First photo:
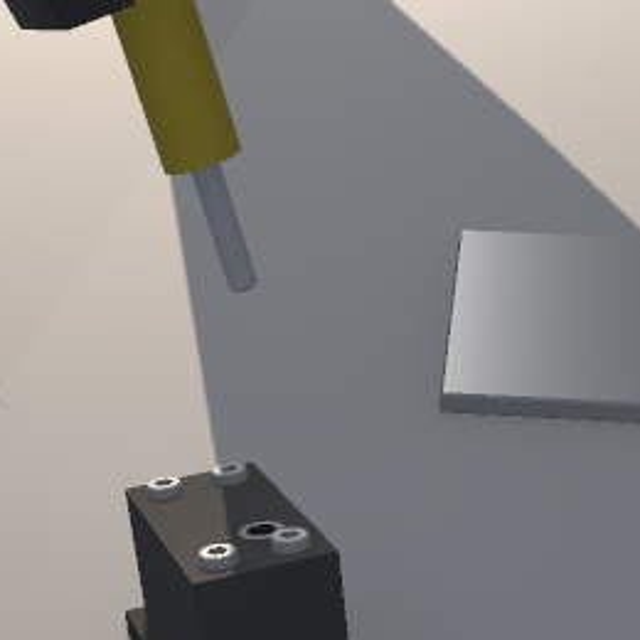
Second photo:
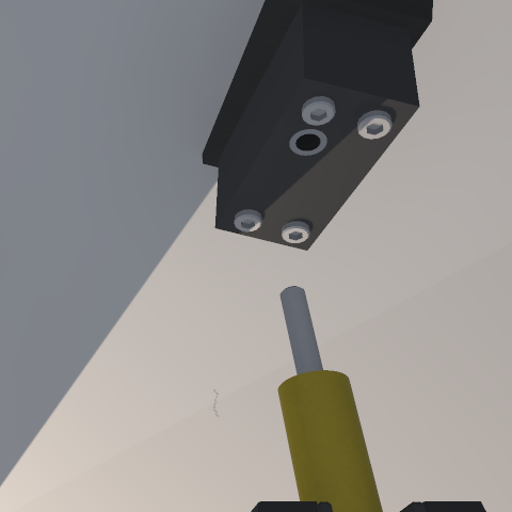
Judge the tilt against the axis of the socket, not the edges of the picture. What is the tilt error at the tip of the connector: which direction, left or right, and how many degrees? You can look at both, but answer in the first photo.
Right, 11°

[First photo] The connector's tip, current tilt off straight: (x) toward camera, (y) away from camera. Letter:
y

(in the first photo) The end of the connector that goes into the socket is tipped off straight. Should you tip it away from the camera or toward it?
toward

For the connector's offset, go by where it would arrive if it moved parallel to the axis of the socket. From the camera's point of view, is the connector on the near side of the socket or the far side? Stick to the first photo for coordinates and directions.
The far side.

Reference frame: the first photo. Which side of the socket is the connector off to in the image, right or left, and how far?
Right, 2 mm
